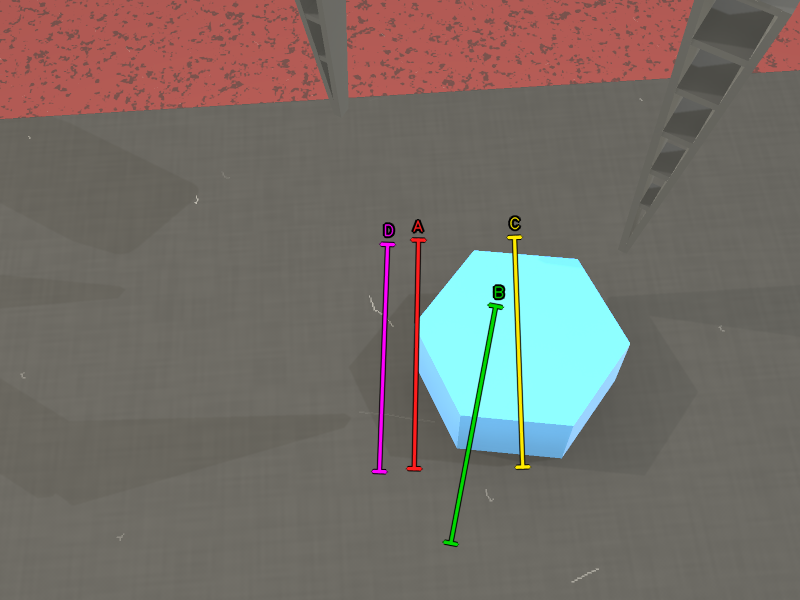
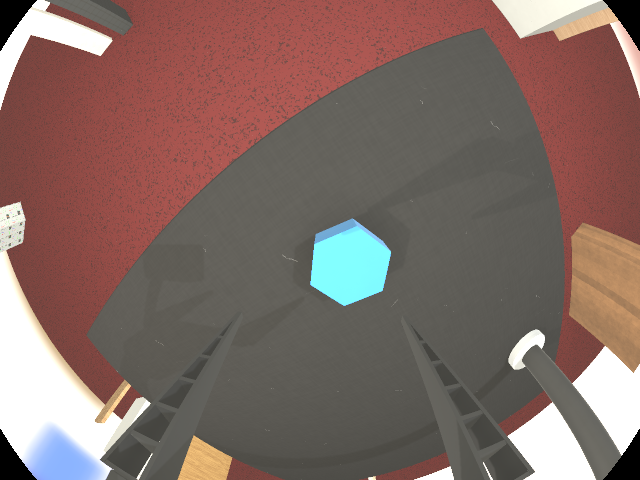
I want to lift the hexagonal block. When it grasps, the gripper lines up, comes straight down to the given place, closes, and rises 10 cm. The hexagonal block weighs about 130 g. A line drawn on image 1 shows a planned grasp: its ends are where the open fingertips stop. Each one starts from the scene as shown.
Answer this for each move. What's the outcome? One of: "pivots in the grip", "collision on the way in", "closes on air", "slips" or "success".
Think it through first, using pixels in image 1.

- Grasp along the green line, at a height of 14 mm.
Open fingertips: [450, 543] and [495, 306]
Way in: a finger hits the hexagonal block at [493, 281].
Answer: collision on the way in

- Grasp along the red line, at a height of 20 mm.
Open fingertips: [414, 468] and [418, 240]
Way in: clear.
The fingers overlap it by 14 mm from their tips.
They meet a corner or a slope.
That's too steep for friction to hold.
Answer: slips

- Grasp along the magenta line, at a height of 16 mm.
Open fingertips: [379, 471] and [387, 244]
Way in: clear.
Between the pads: nothing. They close 10 mm to the side of it.
Answer: closes on air
